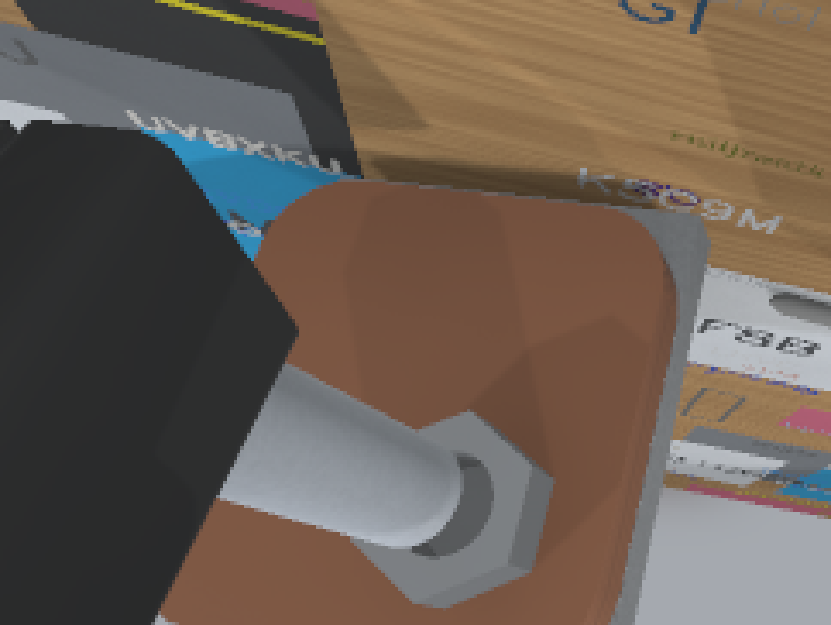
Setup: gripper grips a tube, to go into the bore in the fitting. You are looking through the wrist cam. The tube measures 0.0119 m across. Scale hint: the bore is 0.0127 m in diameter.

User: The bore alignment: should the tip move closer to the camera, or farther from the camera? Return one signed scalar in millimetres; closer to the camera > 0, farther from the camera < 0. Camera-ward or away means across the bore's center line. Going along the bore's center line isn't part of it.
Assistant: -0.9
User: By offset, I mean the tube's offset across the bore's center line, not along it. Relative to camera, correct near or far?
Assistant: Far
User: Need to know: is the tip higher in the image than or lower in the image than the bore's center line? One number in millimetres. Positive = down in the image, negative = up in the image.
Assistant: 0.3
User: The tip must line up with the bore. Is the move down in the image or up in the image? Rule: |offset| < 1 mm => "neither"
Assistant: neither
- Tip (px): (410, 492)
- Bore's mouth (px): (442, 502)
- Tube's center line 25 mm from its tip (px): (283, 441)
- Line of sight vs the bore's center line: 24°
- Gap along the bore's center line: 11.1 mm
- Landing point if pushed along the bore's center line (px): (447, 507)
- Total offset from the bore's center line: 1.0 mm
